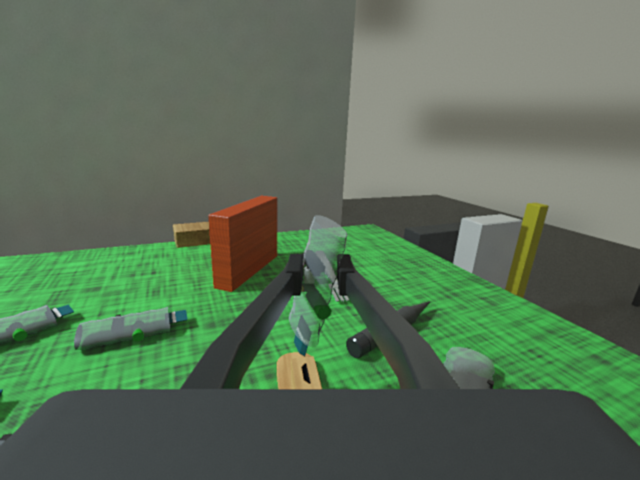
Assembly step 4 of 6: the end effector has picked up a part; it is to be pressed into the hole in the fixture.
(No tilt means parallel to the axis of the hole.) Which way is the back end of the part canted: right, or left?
It's canted right.
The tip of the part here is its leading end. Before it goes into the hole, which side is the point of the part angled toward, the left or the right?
It's angled toward the left.
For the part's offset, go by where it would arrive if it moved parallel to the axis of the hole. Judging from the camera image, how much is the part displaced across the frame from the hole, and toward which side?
4.9 mm toward the left
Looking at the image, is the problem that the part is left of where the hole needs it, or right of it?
It's left of it.
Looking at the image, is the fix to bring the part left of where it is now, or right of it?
The fix is to bring it right.
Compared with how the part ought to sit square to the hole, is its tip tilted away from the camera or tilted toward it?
Away from the camera
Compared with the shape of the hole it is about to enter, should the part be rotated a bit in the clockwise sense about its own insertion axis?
Yes
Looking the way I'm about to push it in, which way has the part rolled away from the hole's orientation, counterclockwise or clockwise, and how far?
Counterclockwise, 12°.
